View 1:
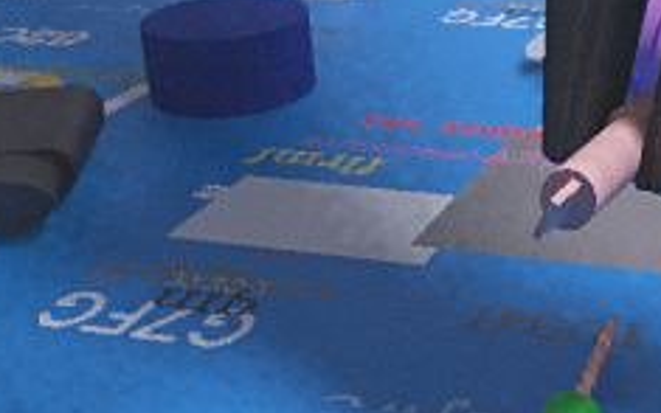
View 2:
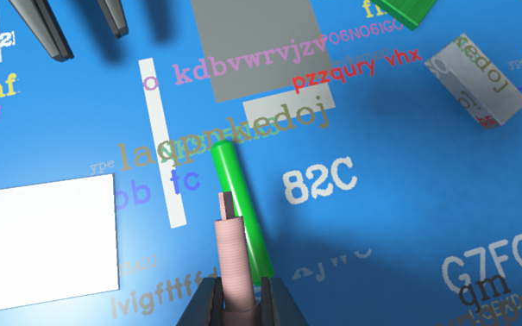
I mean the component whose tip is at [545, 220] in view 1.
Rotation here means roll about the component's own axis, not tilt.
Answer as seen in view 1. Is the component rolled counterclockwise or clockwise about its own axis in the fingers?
Clockwise
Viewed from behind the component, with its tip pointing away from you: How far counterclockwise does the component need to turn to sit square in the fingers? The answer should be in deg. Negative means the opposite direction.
-22.0
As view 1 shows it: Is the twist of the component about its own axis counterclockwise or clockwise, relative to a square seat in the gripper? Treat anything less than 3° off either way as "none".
Clockwise
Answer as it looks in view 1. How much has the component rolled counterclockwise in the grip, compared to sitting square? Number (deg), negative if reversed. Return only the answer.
-22.0
